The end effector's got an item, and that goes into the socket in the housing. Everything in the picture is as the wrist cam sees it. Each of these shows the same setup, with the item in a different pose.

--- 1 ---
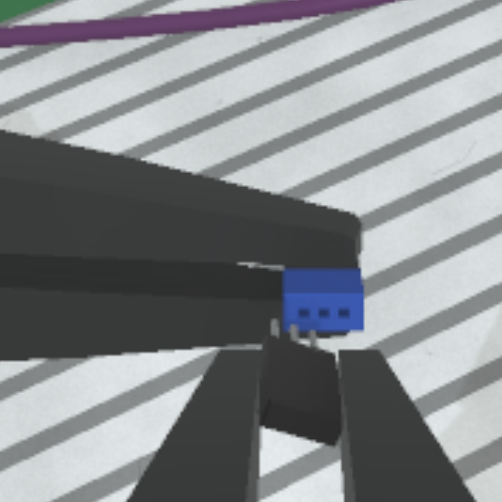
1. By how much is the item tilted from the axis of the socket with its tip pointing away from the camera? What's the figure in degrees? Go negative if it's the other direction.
-1

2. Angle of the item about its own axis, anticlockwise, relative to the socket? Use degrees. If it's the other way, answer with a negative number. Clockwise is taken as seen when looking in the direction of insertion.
-19

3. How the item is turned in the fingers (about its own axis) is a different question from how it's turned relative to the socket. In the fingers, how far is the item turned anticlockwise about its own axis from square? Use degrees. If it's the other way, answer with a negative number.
-19
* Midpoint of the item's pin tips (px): [293, 327]
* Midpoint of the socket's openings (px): [323, 313]
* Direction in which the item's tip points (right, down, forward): [-0.02, -0.22, 0.97]

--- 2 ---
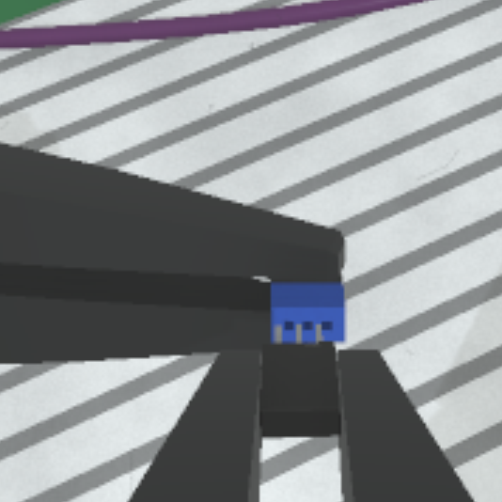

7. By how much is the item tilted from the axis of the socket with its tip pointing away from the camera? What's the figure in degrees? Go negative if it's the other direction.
0

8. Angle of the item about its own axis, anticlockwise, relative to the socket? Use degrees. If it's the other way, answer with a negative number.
+3

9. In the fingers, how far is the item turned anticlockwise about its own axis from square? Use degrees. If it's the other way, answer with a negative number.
+2
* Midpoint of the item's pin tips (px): [298, 327]
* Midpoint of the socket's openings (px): [307, 326]
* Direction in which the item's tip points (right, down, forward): [0.02, -0.22, 0.98]

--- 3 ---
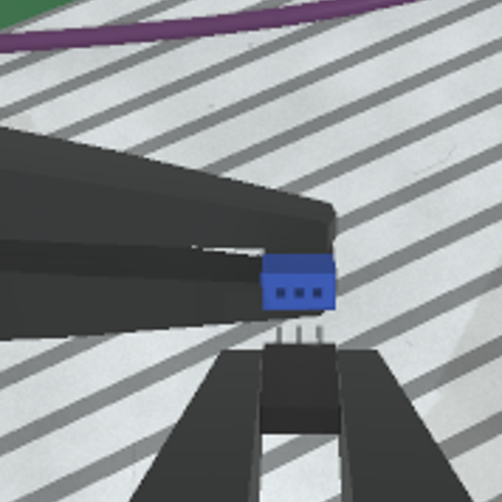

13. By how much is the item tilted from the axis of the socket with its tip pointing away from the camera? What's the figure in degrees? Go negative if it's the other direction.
0

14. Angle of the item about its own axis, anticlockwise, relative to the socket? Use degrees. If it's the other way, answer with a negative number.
0

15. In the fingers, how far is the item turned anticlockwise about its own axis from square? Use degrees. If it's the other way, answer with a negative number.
0
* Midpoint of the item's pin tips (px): [299, 329]
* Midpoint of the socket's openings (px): [298, 293]
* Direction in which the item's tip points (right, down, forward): [0.03, -0.20, 0.98]

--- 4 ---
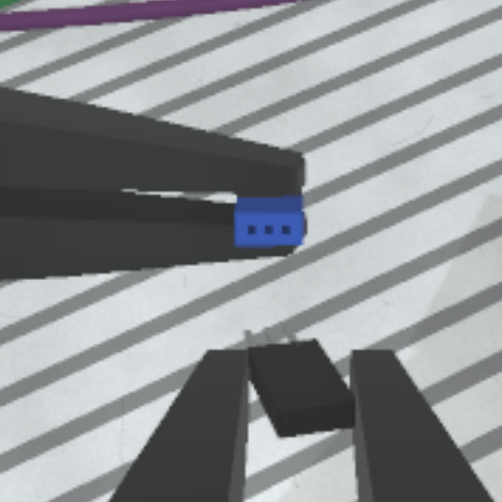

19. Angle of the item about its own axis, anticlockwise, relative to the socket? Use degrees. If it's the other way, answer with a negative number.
0

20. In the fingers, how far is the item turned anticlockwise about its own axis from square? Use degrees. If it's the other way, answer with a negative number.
0
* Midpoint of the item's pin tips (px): [266, 329]
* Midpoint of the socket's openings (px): [268, 230]
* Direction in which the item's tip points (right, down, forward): [-0.24, -0.19, 0.95]

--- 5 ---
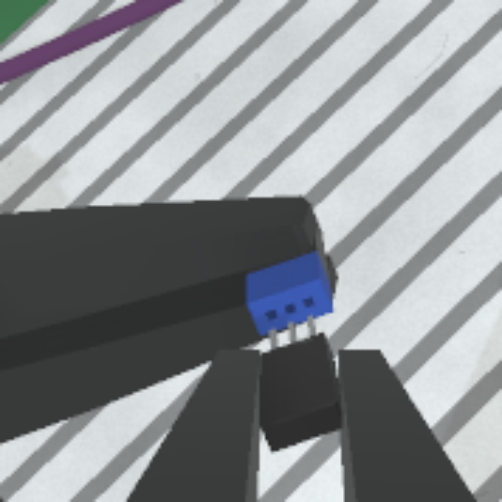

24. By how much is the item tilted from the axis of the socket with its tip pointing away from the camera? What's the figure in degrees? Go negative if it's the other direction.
+3

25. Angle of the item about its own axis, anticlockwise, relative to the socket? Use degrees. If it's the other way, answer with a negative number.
0

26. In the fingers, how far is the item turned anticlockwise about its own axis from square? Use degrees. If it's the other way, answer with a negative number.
+19
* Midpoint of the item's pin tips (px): [291, 325]
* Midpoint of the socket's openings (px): [290, 309]
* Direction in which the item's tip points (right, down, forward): [-0.03, -0.26, 0.97]

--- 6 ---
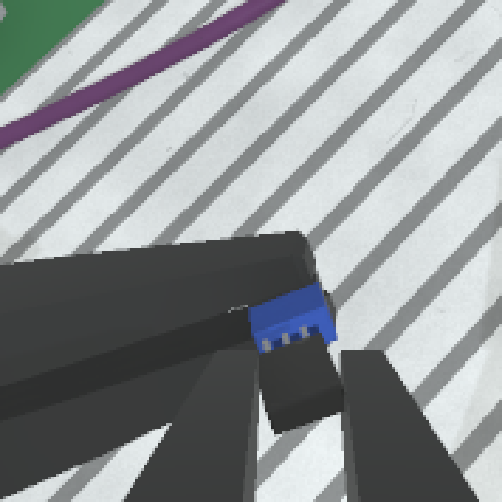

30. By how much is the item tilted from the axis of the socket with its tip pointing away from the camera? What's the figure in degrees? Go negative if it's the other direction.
+6

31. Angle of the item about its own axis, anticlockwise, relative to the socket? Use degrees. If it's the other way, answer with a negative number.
-3

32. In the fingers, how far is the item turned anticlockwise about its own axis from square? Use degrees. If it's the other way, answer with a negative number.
+18
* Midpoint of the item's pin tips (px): [284, 335]
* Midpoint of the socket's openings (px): [295, 338]
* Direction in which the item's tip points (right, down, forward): [-0.09, -0.10, 0.99]

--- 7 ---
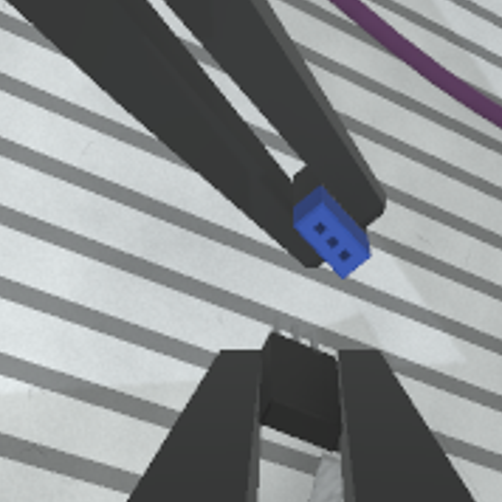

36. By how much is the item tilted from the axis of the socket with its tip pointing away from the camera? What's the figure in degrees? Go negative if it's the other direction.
-3

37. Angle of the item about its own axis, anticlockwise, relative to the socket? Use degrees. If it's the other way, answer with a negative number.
+24

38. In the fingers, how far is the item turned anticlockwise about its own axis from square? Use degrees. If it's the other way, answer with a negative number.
-25
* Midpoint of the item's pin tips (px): [294, 326]
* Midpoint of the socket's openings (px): [332, 242]
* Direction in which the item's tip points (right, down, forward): [-0.01, -0.24, 0.97]

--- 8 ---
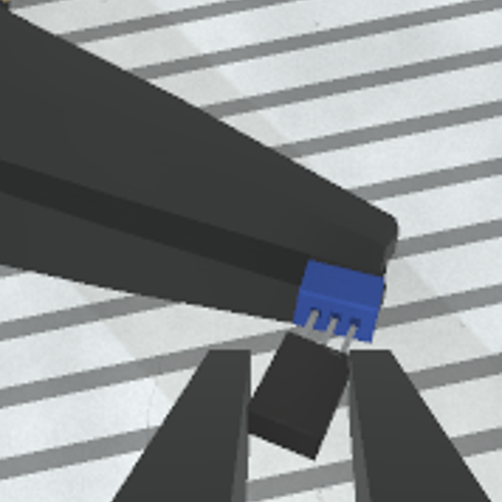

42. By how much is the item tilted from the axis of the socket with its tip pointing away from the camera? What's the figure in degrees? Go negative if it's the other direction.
-4

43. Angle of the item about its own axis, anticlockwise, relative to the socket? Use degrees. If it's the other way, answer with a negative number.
-4

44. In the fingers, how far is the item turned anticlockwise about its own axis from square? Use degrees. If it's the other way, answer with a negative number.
-14
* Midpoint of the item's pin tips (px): [334, 321]
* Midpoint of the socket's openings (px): [335, 318]
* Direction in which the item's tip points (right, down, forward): [0.32, -0.33, 0.89]
